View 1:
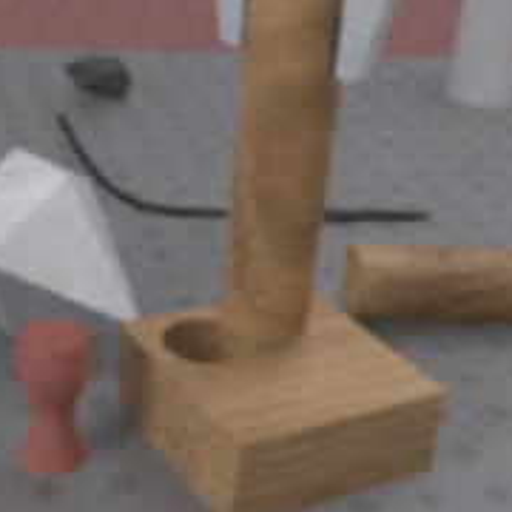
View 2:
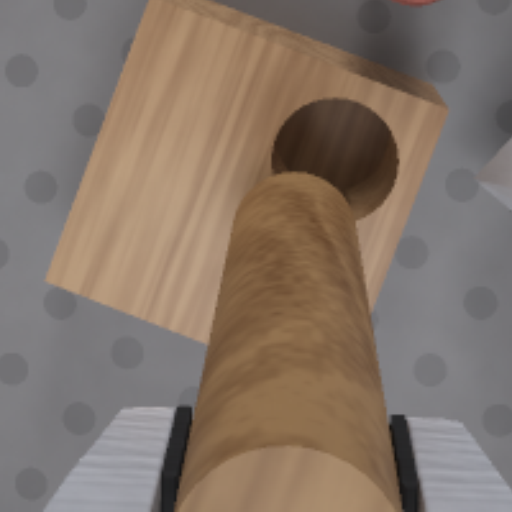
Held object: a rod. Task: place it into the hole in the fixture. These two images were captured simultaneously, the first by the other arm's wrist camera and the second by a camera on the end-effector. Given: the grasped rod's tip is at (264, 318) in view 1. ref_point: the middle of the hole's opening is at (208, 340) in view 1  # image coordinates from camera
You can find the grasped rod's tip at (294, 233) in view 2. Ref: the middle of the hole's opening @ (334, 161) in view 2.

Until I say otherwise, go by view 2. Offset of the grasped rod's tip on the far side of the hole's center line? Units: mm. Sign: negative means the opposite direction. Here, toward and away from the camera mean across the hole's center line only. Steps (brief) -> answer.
View 2: leading end at (294, 233), hole at (334, 161)
View 1: leading end at (264, 318), hole at (208, 340)
Let g be the gap along the axis, d the offset away from view 2's camera, and s the offset to the right in view 2
s ≈ -9.9 mm
In view 2 it looks 14.7 mm out along the axis: 0.27 g + 0.96 d + 0.08 s = 14.7
In view 1 it looks 8.3 mm out along the axis: 0.88 g + 0.39 d + 0.28 s = 8.3
Solving: g = 6.2 mm, d = 14.4 mm
Final answer: 14.4
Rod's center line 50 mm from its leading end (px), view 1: (281, 164)
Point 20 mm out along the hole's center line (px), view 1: (214, 281)
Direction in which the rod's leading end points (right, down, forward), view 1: [-0.10, 0.86, 0.50]
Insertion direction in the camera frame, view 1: [-0.10, 0.86, 0.50]
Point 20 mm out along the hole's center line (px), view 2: (338, 187)
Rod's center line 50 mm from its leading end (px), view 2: (292, 336)
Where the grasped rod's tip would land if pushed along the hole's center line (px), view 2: (294, 224)
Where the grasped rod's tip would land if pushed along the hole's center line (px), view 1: (262, 335)

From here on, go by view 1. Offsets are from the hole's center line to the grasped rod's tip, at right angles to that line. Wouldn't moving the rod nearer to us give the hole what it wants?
Yes

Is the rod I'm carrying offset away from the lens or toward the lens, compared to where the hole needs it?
It's offset away from the lens.

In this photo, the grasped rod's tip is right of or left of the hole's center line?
Right

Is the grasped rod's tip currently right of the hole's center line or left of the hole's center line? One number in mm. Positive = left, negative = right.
-16.2
